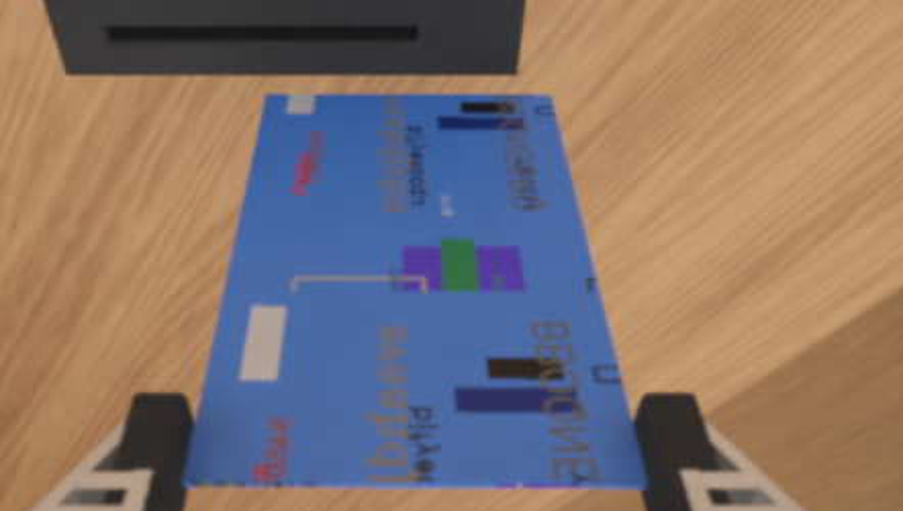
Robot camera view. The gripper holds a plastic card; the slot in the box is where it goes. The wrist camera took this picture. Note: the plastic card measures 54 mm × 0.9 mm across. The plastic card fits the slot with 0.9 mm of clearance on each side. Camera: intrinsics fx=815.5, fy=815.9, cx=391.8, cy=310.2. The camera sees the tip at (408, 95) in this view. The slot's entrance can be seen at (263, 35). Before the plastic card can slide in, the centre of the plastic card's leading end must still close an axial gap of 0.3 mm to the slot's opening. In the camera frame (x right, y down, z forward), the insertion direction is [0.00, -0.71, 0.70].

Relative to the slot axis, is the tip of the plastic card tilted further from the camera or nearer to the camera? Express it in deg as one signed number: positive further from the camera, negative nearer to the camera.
0

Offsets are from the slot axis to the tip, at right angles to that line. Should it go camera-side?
Yes.

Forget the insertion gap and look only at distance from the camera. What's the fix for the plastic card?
Move it toward the camera.

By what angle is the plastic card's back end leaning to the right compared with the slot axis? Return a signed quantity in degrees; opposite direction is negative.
0
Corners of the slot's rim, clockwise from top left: (105, 28), (418, 28), (418, 43), (109, 43)
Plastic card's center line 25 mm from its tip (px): (409, 174)
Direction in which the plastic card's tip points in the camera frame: [0.00, -0.71, 0.70]
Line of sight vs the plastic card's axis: 31 deg
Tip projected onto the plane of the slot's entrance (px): (408, 94)
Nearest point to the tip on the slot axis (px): (262, 36)
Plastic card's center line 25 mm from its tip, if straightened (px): (410, 174)
